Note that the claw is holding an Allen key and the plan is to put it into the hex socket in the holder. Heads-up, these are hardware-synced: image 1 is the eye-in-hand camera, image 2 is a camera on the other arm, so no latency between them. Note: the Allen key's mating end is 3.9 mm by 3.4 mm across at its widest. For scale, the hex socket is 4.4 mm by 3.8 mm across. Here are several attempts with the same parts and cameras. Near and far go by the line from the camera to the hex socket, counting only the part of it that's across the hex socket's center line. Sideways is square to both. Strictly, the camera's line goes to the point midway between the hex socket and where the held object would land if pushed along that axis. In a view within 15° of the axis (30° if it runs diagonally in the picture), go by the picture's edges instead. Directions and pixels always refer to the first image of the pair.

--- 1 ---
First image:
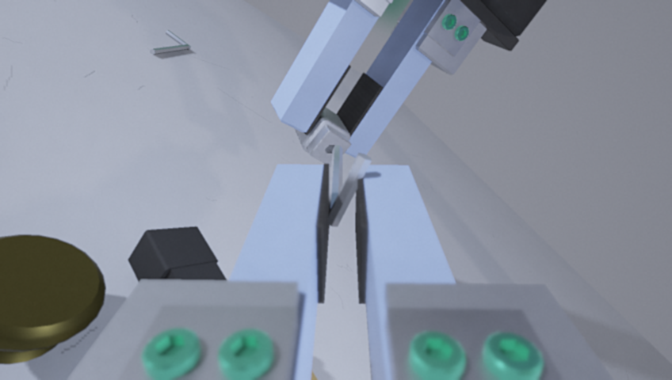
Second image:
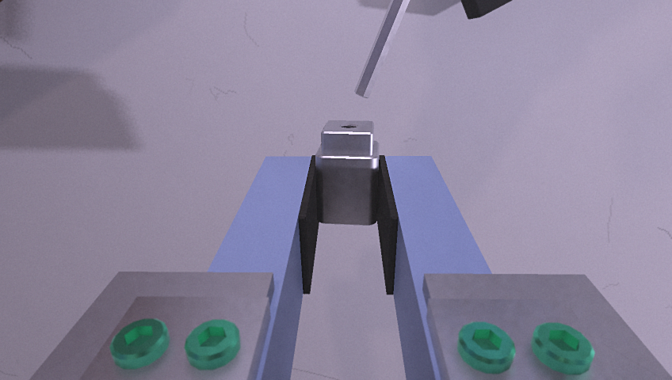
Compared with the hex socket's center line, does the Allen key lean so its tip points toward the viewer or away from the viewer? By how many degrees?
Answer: 19.2° away
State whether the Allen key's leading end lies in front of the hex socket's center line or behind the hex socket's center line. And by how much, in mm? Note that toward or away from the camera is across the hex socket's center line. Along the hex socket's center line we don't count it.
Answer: 4.7 mm in front

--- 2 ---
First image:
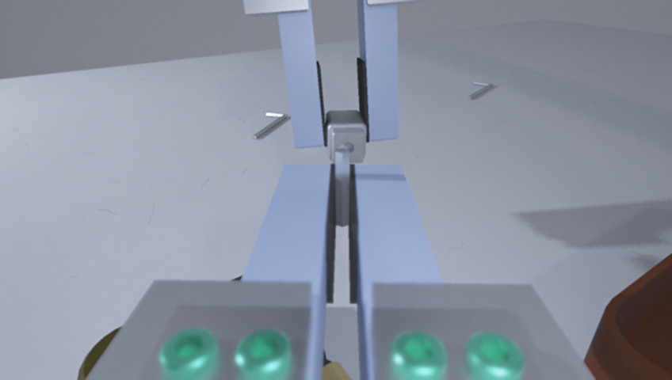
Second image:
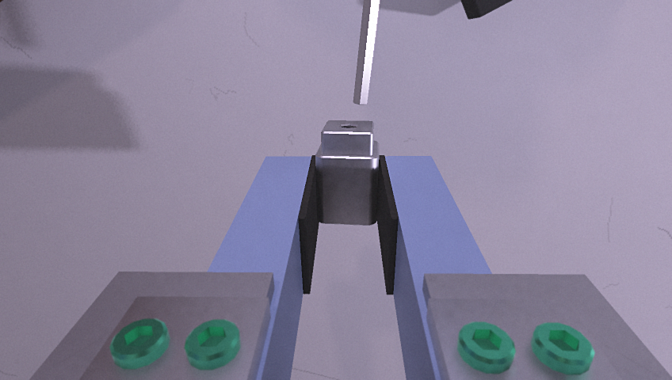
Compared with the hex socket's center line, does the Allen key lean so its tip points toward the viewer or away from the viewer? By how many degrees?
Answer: 4.7° away
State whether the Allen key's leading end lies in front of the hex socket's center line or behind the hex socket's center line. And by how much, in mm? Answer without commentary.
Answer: 2.9 mm in front

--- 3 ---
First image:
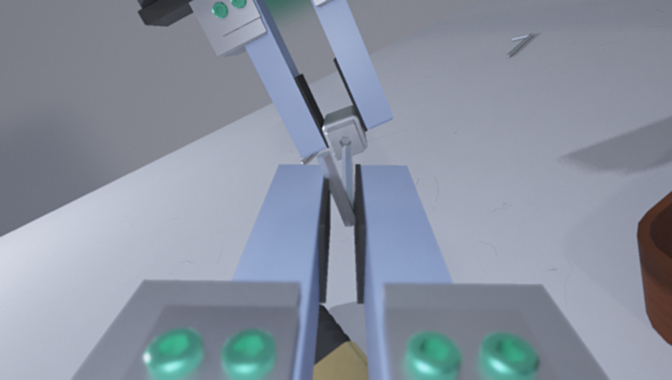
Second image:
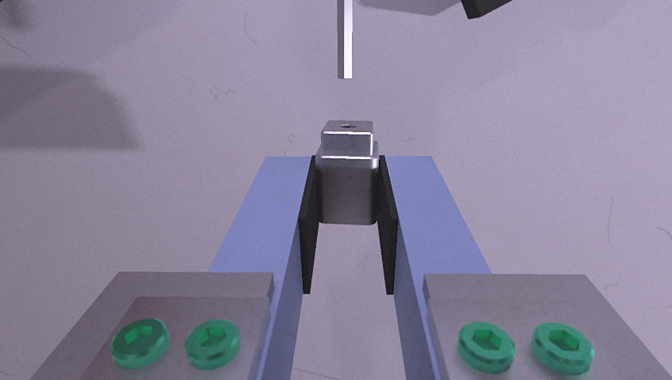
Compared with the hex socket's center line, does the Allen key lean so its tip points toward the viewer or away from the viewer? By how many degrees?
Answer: 0.0°
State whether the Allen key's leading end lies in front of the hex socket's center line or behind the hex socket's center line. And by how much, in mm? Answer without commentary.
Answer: 1.1 mm in front
